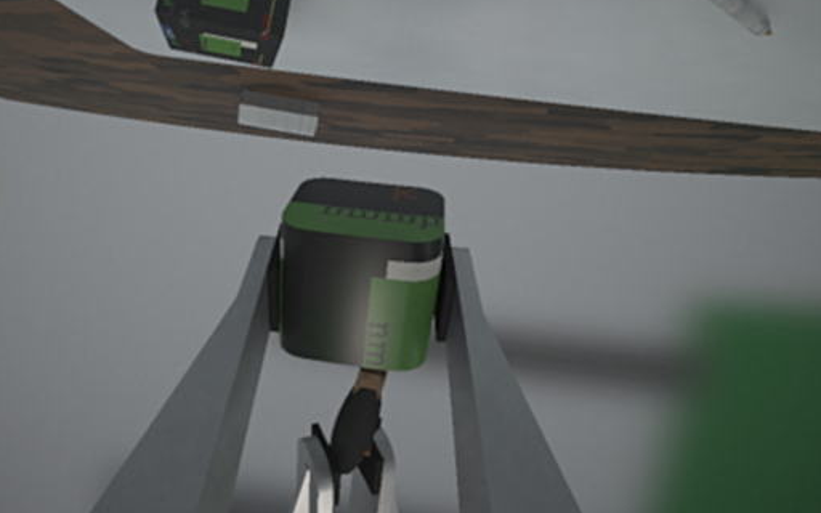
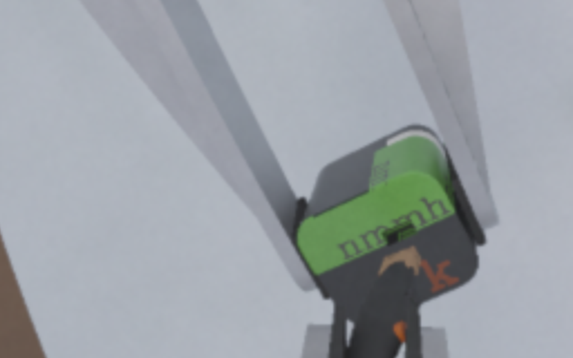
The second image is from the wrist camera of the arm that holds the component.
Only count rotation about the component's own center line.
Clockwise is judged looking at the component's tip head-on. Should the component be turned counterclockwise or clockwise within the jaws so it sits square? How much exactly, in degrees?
30° counterclockwise
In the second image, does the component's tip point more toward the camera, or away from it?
Away
